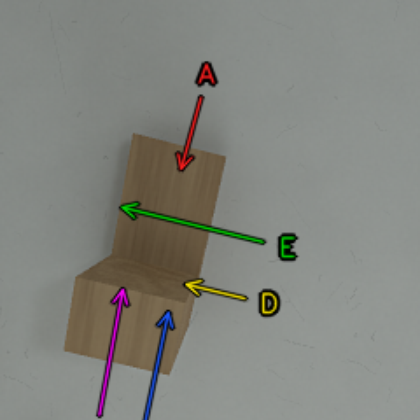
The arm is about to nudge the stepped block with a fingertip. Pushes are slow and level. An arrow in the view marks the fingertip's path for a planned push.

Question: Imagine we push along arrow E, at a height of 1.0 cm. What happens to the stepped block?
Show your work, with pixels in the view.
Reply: The push goes from (263, 242) to (122, 207).
In the view, it goes mostly left.
The center of mass is at (150, 273). Projected to the push's height, it's at (156, 266).
The push's line passes above the center of mass.
Pushing left, above the center of mass, turns it counterclockwise.
Answer: It slides, and turns counterclockwise by about 55° (seen from above).
